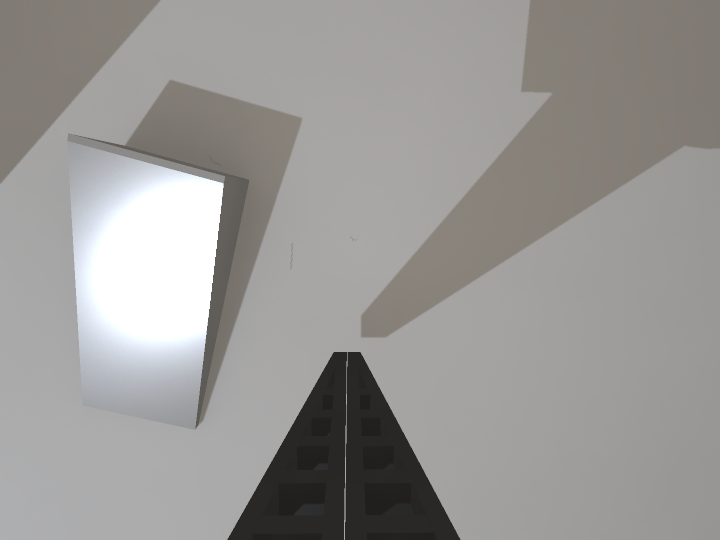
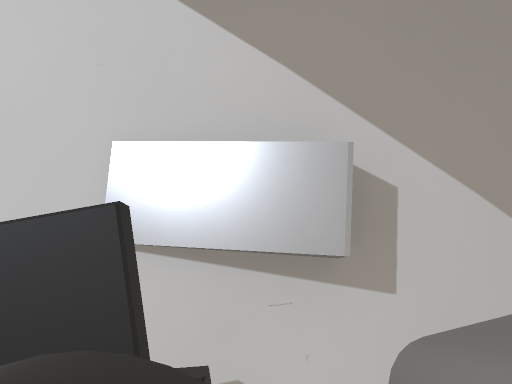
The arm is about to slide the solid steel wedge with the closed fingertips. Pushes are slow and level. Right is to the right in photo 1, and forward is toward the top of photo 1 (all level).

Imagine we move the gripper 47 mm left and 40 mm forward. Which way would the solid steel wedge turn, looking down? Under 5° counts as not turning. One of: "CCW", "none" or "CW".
CCW
